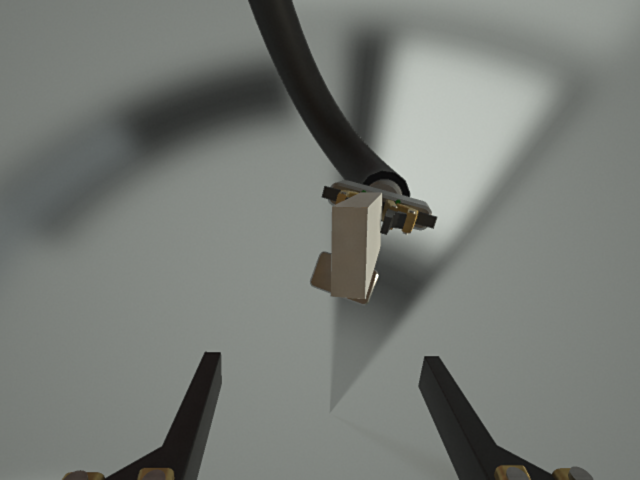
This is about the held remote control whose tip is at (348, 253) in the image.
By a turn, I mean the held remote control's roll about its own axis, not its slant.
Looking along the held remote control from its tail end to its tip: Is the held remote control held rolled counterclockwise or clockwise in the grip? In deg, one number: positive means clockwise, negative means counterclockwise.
14

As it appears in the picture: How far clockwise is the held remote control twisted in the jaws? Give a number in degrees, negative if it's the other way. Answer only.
-14
